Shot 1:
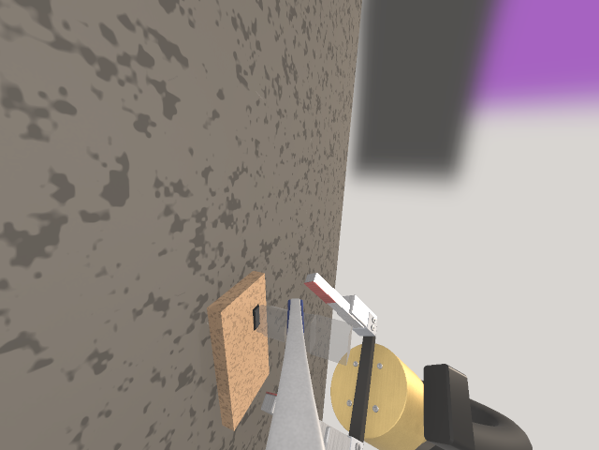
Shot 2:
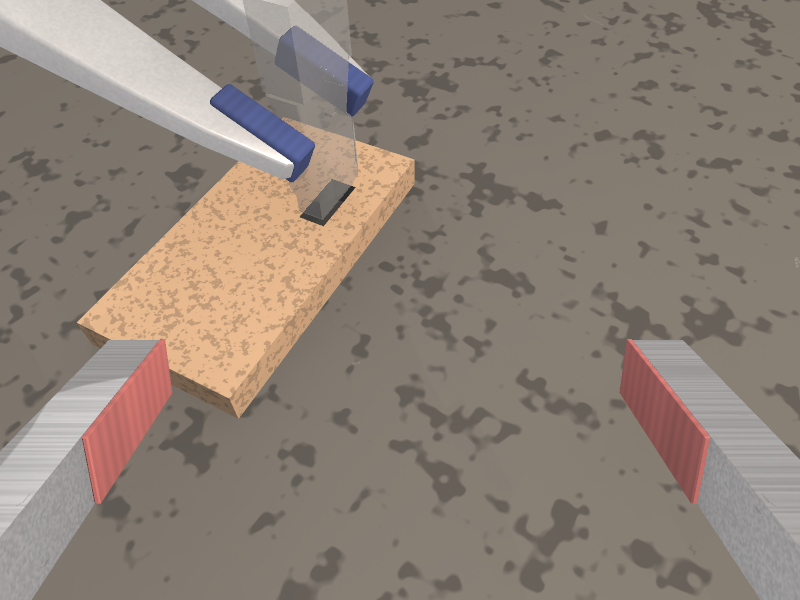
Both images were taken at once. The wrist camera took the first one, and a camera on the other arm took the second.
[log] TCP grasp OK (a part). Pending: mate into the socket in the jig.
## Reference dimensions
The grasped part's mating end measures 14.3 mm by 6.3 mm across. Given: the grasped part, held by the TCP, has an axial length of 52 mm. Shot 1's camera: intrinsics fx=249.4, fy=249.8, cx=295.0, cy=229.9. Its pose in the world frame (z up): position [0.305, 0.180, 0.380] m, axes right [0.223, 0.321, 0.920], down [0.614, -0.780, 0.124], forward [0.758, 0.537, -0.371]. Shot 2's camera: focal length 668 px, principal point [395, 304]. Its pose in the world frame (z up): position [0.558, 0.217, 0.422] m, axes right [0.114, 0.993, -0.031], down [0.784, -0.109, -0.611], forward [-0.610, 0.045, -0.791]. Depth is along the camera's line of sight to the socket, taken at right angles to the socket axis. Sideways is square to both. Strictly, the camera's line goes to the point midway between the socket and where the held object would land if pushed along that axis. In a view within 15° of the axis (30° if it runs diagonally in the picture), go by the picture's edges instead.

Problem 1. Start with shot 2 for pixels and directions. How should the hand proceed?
It's lined up and straight, so push it straight in.
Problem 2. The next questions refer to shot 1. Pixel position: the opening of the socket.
[256, 317]
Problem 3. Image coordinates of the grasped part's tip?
[258, 317]
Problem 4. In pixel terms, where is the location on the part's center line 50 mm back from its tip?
[345, 343]
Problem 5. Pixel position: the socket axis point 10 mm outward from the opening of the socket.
[271, 321]
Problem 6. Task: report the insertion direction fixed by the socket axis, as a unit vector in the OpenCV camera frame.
[-0.92, -0.12, 0.37]
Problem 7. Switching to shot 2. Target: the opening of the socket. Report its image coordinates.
[327, 201]
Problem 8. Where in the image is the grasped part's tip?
[327, 197]
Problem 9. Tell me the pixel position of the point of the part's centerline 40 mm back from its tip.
[303, 41]
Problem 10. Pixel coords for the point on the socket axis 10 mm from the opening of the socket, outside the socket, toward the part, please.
[323, 169]
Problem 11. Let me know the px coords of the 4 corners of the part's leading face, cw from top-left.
[331, 176], [352, 183], [322, 219], [300, 211]
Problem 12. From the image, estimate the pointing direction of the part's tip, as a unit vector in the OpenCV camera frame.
[0.03, 0.61, 0.79]
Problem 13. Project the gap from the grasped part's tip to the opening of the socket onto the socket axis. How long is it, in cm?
0.14 cm
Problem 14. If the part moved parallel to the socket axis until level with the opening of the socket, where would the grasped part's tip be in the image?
[327, 201]
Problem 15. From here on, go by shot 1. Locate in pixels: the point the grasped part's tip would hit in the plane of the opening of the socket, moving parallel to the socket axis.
[256, 317]
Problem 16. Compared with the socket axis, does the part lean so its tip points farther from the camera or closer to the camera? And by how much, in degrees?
0°
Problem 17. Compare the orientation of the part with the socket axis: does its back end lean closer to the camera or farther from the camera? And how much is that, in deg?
0°
